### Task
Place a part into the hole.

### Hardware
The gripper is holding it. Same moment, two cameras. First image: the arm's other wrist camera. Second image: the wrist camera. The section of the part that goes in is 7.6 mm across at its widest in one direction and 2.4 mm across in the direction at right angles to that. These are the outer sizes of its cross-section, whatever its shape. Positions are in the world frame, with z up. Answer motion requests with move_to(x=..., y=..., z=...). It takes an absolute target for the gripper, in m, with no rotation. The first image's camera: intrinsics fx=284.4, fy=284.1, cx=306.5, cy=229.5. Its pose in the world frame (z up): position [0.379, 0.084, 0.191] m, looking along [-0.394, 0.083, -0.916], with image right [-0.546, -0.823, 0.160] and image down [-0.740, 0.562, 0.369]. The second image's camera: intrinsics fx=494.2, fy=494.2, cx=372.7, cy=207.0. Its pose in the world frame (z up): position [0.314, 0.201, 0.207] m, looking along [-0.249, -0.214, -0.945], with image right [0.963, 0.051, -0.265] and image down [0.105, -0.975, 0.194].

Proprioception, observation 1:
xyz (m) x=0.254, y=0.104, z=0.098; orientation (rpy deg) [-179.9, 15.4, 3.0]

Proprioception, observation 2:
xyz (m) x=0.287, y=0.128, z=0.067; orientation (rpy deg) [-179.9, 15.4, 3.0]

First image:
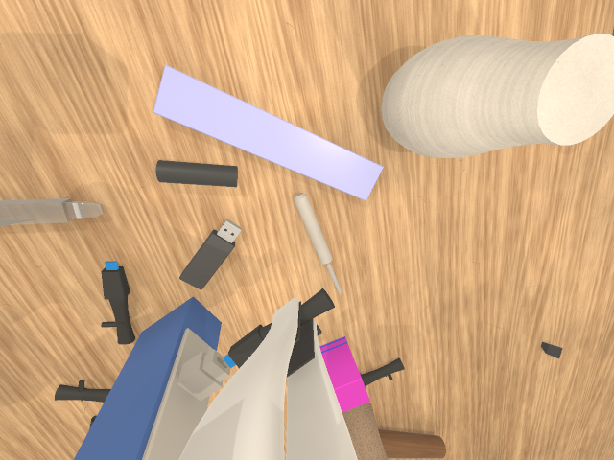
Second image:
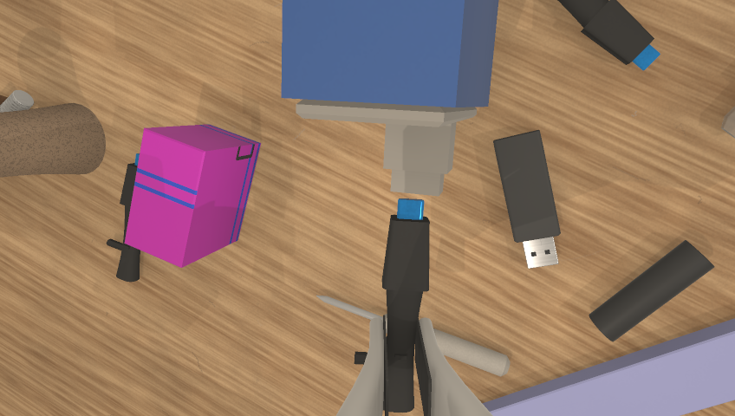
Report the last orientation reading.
[-179.9, 15.4, 3.0]
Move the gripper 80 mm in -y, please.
move_to(x=0.287, y=0.048, z=0.067)
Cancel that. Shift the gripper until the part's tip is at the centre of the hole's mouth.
move_to(x=0.288, y=0.130, z=0.066)
